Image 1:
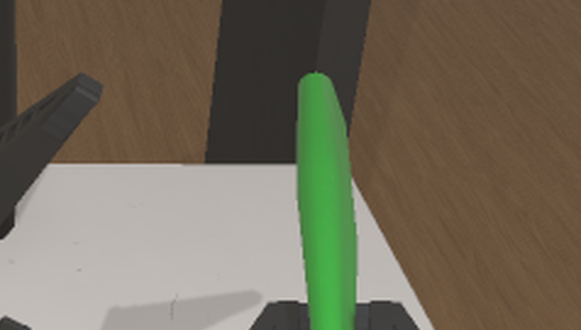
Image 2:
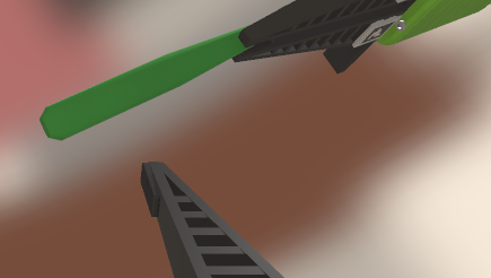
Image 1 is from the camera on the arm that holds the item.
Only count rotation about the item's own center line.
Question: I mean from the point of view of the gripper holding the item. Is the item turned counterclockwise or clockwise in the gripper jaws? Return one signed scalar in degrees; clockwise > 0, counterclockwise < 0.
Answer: -18
